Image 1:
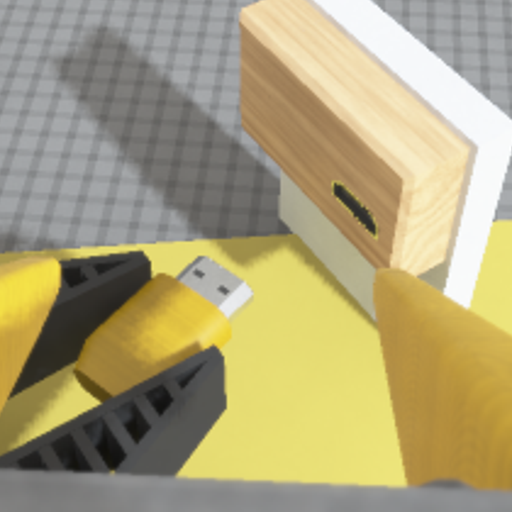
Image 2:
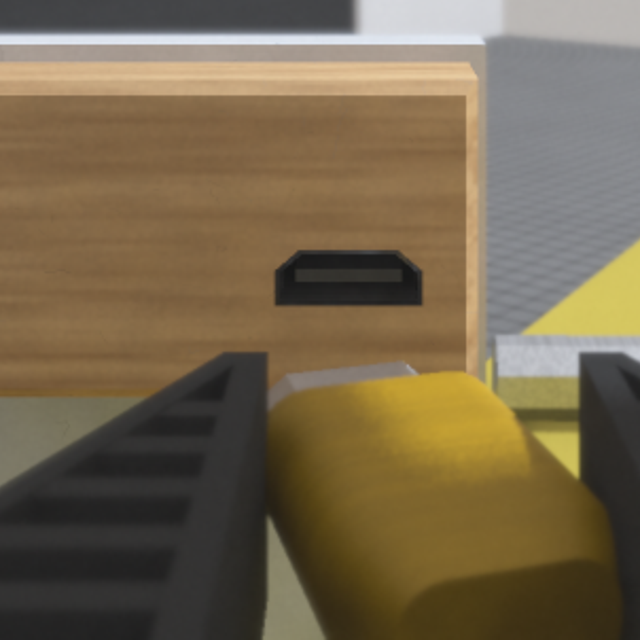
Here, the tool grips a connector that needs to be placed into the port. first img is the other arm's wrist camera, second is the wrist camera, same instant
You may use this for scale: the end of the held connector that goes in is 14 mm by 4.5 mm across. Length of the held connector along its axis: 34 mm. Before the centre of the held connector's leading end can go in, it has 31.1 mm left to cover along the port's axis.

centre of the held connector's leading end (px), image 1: (225, 274)
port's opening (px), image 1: (354, 206)
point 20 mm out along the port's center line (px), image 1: (273, 249)
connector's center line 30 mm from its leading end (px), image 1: (118, 378)
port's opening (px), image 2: (348, 278)
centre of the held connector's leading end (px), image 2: (343, 394)
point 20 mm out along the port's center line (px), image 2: (345, 345)
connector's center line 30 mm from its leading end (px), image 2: (482, 590)
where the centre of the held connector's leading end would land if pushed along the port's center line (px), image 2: (348, 277)
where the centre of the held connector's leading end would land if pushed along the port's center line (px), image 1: (354, 206)
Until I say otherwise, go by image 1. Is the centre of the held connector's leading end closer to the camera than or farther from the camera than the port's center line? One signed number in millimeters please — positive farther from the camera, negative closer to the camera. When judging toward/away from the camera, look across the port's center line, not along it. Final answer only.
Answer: 0.0
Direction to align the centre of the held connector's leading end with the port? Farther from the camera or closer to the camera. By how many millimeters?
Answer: 0.0 mm
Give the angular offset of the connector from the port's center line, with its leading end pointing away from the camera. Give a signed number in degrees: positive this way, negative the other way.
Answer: +9
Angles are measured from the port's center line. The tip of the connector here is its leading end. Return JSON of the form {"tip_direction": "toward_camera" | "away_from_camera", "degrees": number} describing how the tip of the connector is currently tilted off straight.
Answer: {"tip_direction": "away_from_camera", "degrees": 9}
